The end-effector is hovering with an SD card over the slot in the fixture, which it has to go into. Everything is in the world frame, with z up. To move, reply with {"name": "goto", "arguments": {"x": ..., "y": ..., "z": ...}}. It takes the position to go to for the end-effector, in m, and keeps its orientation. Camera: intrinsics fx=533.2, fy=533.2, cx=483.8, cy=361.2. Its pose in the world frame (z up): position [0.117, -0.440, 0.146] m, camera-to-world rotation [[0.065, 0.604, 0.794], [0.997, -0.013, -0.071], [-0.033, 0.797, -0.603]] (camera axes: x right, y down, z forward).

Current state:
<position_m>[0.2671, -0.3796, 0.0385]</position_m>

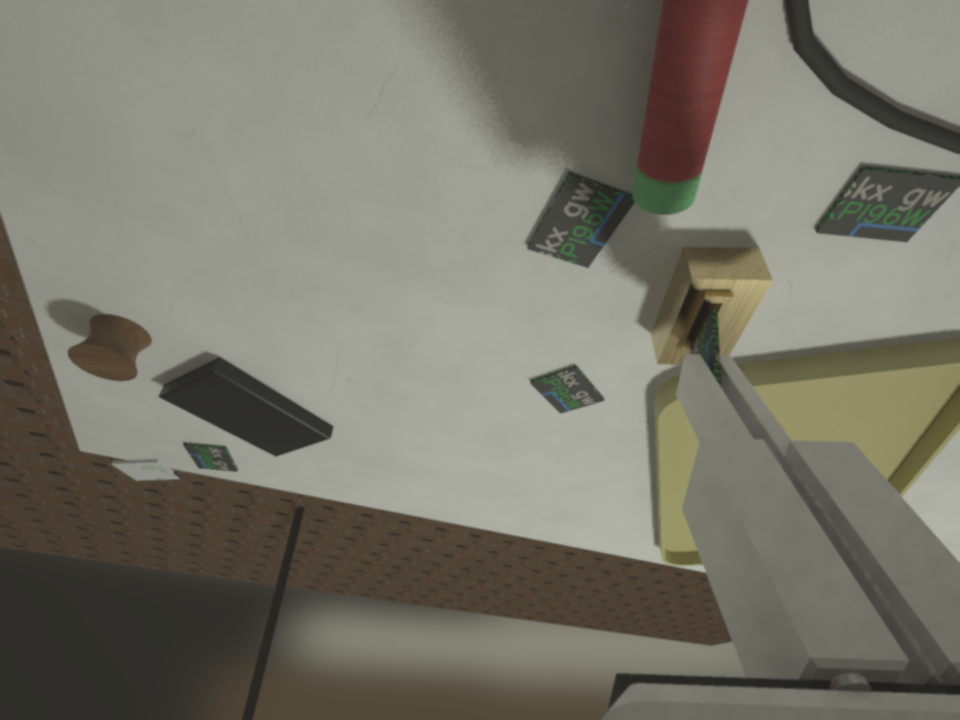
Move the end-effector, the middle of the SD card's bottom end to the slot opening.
{"name": "goto", "arguments": {"x": 0.2663, "y": -0.3789, "z": 0.0372}}
